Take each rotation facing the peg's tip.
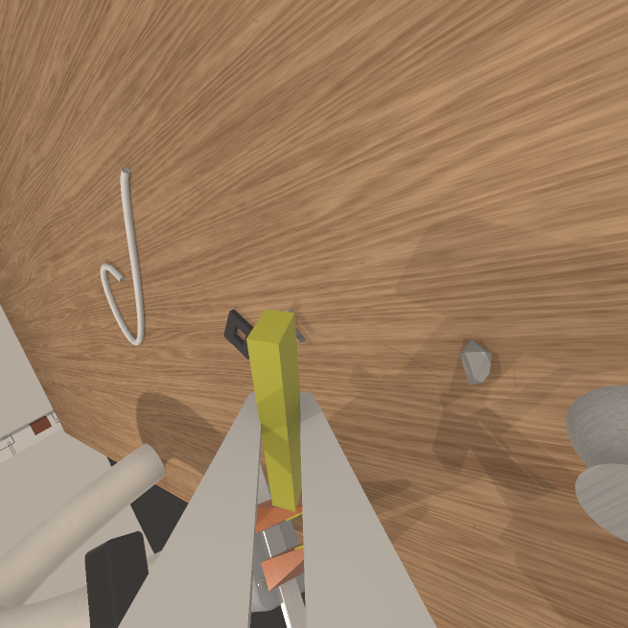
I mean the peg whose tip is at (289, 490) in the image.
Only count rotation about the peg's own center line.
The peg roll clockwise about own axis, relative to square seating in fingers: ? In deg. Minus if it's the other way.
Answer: -18
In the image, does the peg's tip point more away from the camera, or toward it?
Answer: away
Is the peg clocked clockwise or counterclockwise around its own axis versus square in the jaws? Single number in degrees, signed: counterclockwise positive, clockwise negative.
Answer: 18
